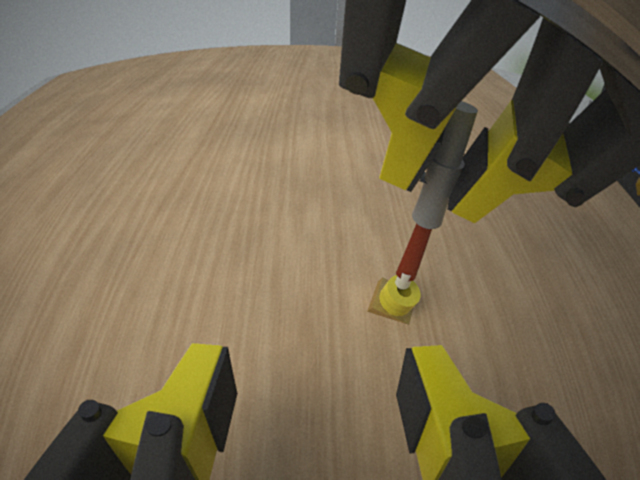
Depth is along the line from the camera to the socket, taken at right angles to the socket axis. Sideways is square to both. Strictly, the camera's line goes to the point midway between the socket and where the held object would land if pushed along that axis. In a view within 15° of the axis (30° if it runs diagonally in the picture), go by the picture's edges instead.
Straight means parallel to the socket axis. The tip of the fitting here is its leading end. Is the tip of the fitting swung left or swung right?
It's swung right.
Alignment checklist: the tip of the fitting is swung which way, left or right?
right
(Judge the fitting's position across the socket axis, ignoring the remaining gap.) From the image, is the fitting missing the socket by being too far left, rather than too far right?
Yes
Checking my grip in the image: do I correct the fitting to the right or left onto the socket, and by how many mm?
Right, 2.1 mm
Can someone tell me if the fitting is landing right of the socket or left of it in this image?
It's landing left of it.
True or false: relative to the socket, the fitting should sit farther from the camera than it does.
False
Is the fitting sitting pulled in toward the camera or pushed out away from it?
Pushed out away from the camera, 1.3 mm.
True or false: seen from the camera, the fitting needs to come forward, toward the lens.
True
